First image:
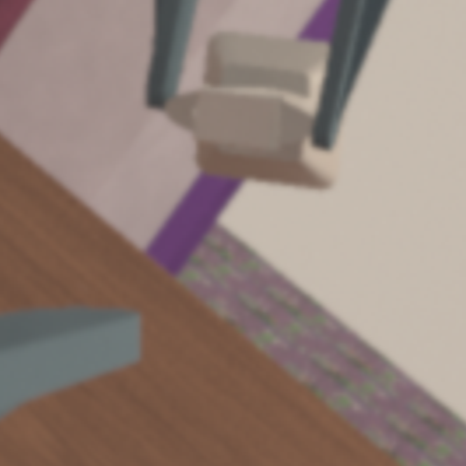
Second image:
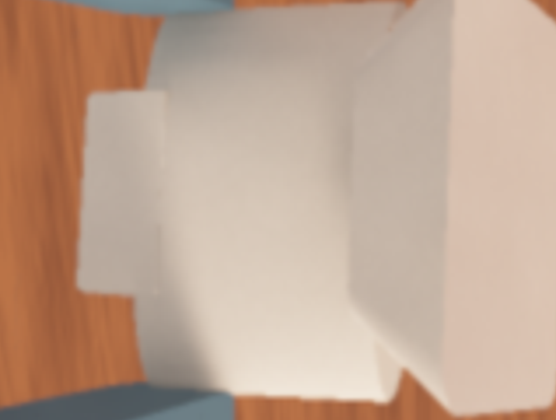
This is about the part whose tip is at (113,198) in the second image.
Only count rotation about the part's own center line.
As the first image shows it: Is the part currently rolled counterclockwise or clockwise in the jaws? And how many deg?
Counterclockwise, 6°
